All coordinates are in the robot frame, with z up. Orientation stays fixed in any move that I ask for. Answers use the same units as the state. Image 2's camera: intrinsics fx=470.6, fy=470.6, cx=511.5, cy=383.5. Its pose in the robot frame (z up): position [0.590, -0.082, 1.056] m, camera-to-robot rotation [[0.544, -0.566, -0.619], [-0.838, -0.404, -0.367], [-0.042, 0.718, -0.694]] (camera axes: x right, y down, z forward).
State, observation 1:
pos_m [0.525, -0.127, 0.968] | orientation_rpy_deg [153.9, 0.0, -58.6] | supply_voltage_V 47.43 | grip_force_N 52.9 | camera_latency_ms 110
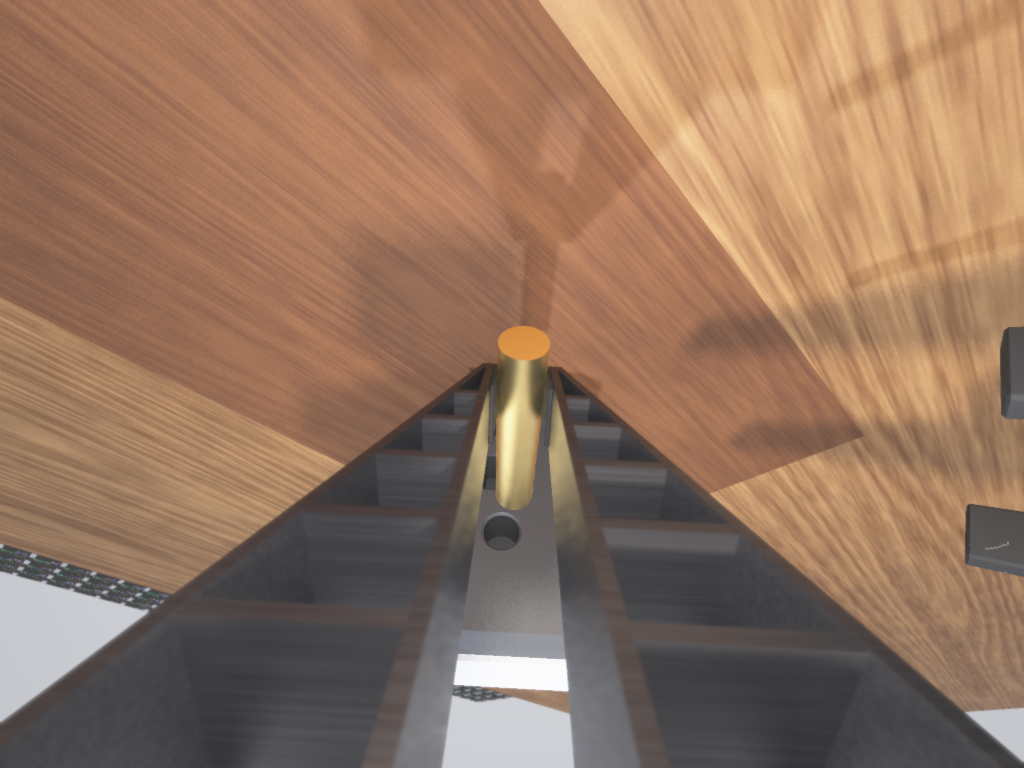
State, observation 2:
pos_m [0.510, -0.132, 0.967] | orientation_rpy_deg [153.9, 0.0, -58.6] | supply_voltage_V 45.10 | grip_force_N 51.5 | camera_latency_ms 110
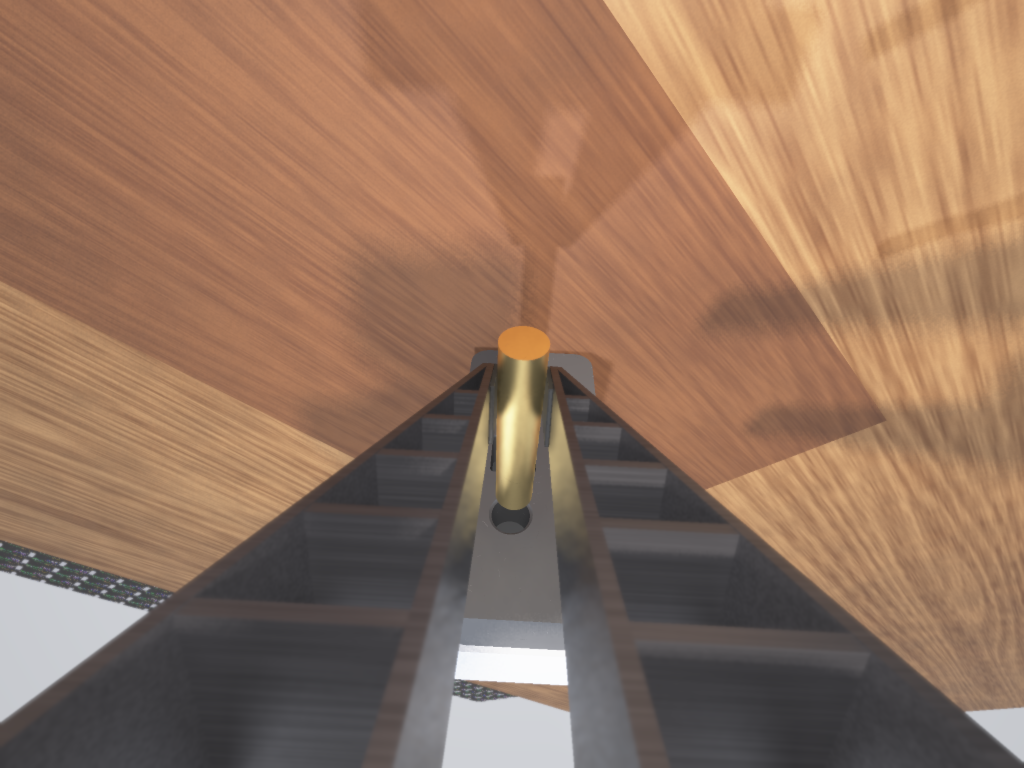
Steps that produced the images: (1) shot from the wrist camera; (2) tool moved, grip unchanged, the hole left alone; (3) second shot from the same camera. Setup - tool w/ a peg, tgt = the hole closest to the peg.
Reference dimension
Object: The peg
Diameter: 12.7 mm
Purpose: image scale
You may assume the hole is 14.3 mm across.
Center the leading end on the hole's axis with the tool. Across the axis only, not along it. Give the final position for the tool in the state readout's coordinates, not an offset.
[0.510, -0.131, 0.967]
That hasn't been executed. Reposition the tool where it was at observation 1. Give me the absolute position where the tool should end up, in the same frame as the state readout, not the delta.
[0.525, -0.127, 0.968]
